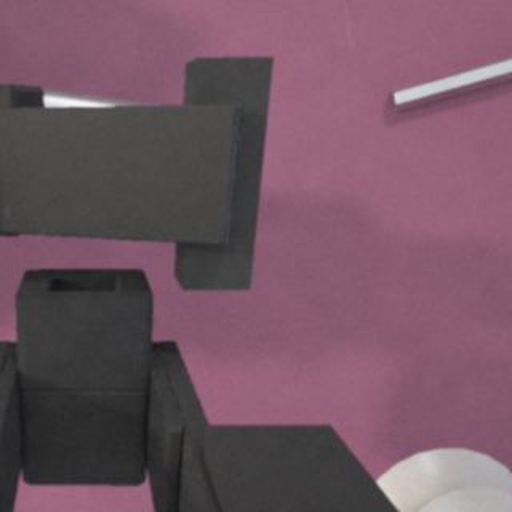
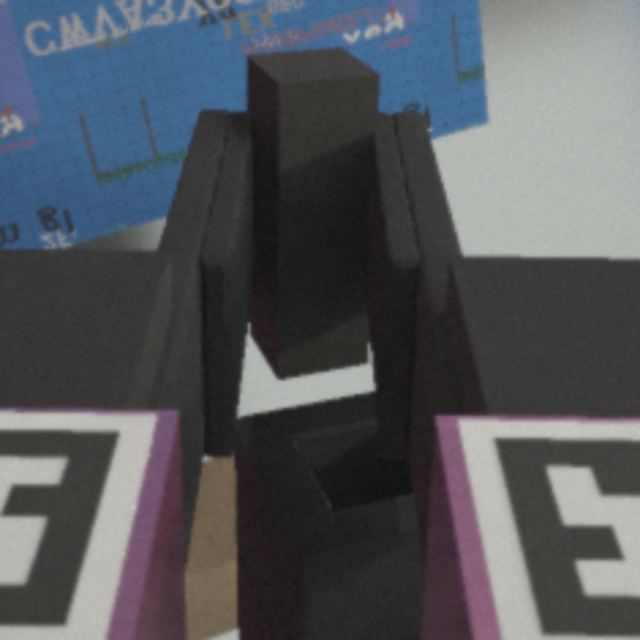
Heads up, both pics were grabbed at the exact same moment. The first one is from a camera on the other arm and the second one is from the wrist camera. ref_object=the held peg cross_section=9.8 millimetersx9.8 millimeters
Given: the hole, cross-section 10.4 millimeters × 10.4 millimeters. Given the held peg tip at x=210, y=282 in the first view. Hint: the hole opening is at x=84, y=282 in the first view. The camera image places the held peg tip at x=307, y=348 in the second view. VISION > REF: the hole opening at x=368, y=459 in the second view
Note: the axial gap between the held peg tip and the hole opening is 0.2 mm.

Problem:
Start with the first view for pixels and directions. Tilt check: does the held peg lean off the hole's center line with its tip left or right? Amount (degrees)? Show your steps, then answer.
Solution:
Tip at x=210, y=282
30 mm back along its center line: x=226, y=65
If it were straight, that would be at x=226, y=66
The difference has a component of 0.1 px right
At about 7.49 px/mm, that's 0.1 / 7.49 = 0.0 mm
Its rear end leans asin(0.0 / 30) = 0° that way
Answer: 0°
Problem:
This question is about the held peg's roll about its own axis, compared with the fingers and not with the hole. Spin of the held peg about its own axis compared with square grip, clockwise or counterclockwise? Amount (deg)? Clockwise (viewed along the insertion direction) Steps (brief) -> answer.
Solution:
Across its tip, its midline runs from x=178, y=282 to x=242, y=282
Square in the fingers, that would run from x=178, y=280 to x=243, y=285
So it's rolled about 21° counterclockwise
Answer: 21° counterclockwise
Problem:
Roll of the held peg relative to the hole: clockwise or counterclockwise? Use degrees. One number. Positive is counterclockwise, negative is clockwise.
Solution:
+1
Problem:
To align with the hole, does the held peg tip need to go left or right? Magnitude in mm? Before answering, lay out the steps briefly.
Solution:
Tip at x=210, y=282, hole at x=84, y=282
Gap along the axis ≈ 0.2 mm
Pushed straight in, it lands at x=210, y=283
Its miss has a component of 125.9 px right
Scale that way ≈ 6.5 px/mm
Offset = 125.9 / 6.5 = 19.4 mm
Answer: 19.4 mm left
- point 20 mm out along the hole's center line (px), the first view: x=84, y=146
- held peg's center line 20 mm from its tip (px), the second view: x=310, y=170
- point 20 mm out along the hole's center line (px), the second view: x=376, y=256
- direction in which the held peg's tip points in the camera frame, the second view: [-0.01, 0.93, 0.37]
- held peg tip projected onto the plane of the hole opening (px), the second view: x=307, y=349
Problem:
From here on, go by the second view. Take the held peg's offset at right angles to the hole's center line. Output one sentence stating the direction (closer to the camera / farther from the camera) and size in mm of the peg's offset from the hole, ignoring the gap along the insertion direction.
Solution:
The peg is 18.4 mm farther from the camera.
